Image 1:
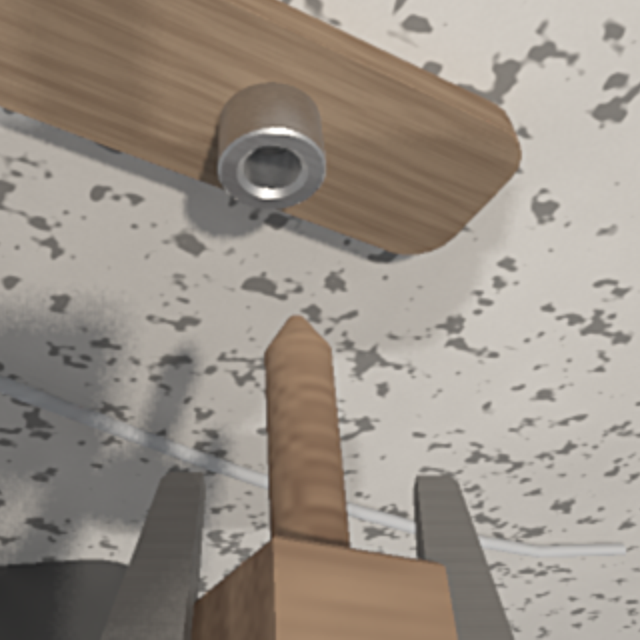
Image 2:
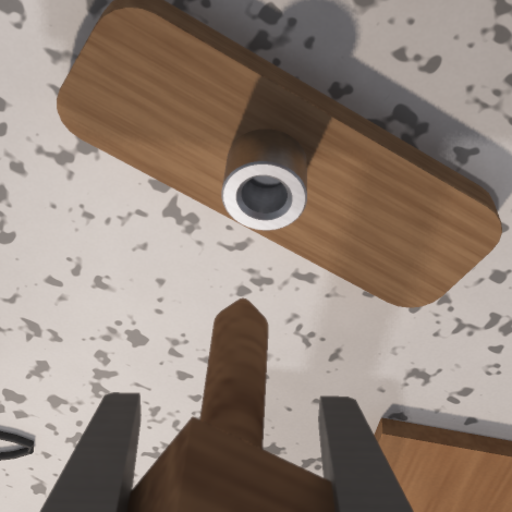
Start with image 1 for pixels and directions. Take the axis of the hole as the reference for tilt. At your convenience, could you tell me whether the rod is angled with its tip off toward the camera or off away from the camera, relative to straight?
Toward

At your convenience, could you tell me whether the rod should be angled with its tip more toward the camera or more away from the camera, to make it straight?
Away

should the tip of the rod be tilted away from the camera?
yes

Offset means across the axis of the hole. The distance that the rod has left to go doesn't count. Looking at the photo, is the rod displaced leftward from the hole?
No
